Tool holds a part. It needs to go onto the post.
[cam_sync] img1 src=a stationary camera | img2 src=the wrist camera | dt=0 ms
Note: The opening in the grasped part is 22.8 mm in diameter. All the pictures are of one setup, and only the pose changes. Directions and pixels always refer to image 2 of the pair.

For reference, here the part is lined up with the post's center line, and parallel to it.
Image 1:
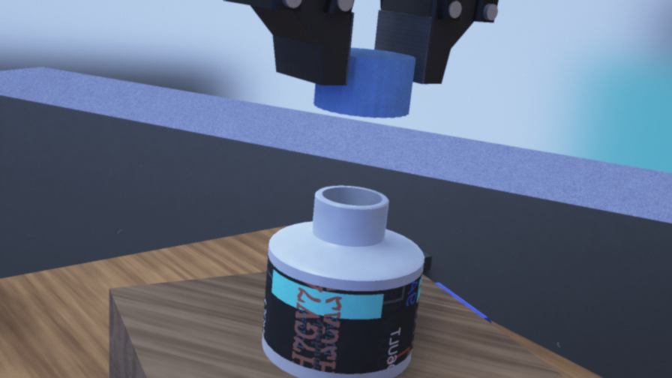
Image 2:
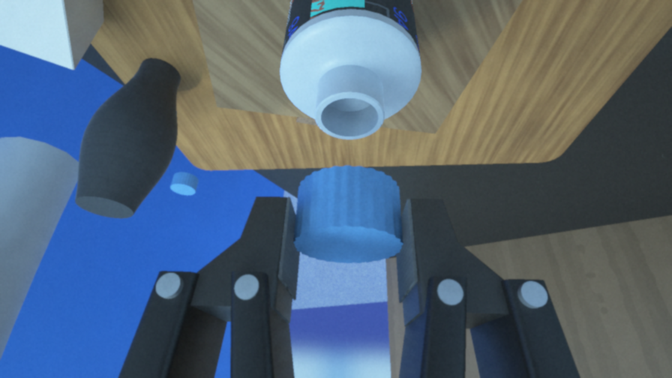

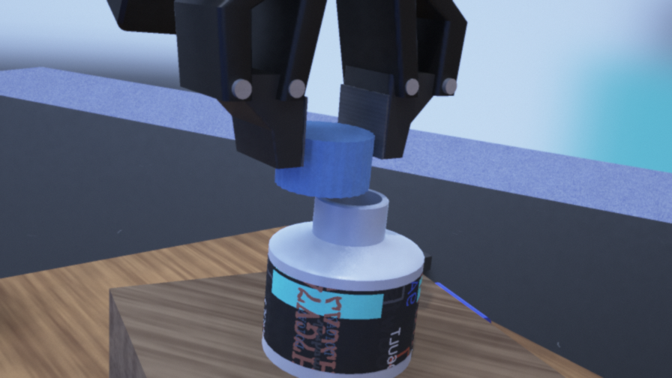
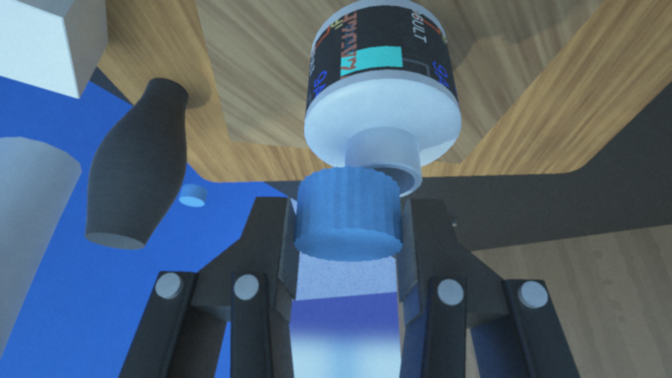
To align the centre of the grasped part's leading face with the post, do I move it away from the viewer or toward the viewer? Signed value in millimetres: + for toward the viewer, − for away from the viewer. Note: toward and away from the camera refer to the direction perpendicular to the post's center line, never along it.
-2.9
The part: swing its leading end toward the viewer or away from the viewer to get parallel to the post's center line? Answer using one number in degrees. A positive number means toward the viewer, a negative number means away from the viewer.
0.0
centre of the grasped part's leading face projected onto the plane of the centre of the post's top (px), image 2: (348, 179)
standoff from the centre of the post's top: 4.0 mm
